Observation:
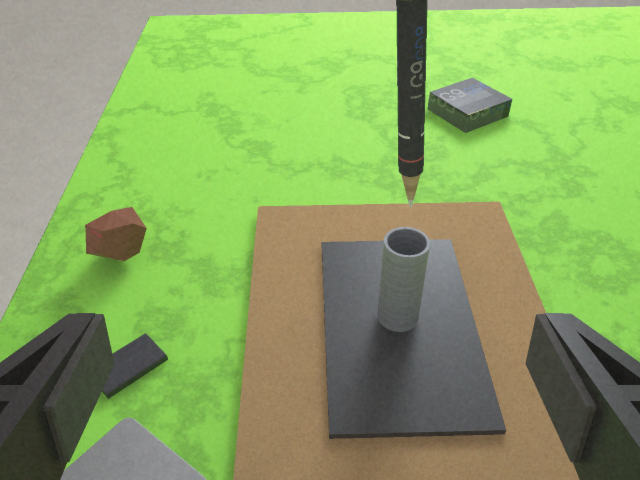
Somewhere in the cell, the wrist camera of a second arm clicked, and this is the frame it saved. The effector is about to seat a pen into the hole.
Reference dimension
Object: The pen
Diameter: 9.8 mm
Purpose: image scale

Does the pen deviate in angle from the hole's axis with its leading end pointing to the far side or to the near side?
far side
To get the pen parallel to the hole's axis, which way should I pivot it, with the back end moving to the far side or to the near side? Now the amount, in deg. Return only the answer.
3 degrees to the far side
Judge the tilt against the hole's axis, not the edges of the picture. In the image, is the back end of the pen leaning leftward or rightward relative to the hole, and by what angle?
Leftward, 5°
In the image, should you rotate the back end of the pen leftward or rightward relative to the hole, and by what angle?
Rightward, 5°
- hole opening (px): (406, 241)
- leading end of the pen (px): (410, 206)
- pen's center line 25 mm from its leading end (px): (411, 156)
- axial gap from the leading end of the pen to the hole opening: 19.6 mm
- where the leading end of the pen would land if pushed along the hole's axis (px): (406, 242)
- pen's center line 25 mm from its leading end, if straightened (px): (416, 155)
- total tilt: 6 degrees
